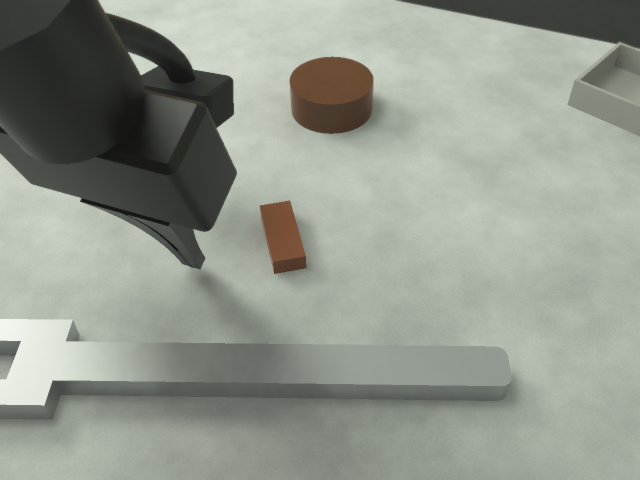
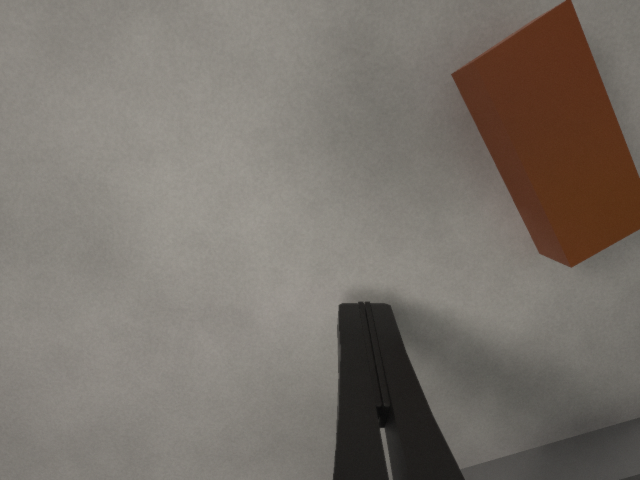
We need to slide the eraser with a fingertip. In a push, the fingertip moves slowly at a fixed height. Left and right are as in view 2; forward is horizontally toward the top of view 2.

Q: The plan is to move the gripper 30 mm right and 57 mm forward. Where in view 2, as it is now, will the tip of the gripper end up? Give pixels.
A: (518, 57)

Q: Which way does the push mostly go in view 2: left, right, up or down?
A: up

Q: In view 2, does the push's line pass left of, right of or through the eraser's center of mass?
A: Left of it

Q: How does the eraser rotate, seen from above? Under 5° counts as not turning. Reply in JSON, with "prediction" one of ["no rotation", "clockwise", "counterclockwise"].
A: {"prediction": "clockwise"}
